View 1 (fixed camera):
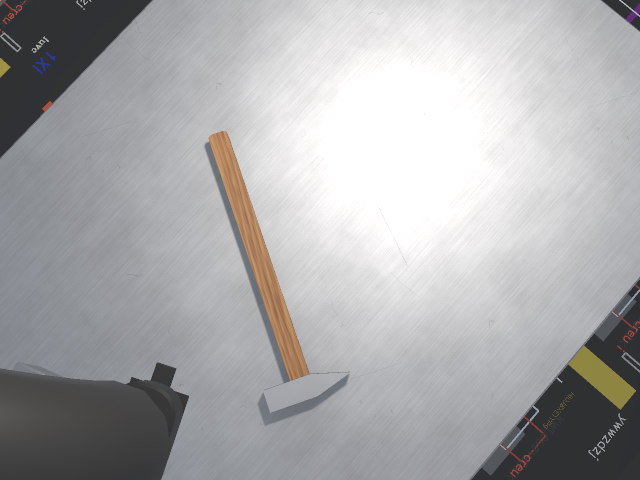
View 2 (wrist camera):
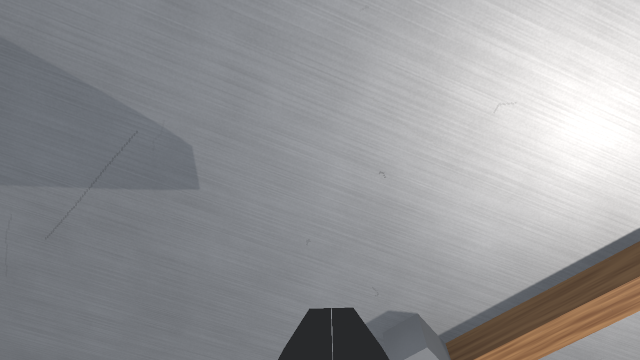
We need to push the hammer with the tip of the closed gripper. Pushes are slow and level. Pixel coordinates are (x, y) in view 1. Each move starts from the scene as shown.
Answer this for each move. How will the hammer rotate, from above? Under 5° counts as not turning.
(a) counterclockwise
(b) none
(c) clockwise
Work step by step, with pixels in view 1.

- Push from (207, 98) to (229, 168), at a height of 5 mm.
Center of mass: (293, 366)
Looking along the push, its line passes 1 mm right of the center of mass.
That leaves almost no lever to turn it.
Answer: b

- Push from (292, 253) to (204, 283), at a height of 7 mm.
Center of mass: (293, 366)
Looking along the push, its line passes 98 mm right of the center of mass.
Pushing on the right turns it counterclockwise.
Answer: a

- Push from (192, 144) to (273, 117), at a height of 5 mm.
Center of mass: (293, 366)
Looking along the push, its line passes 227 mm left of the center of mass.
Pushing on the left turns it clockwise.
Answer: c
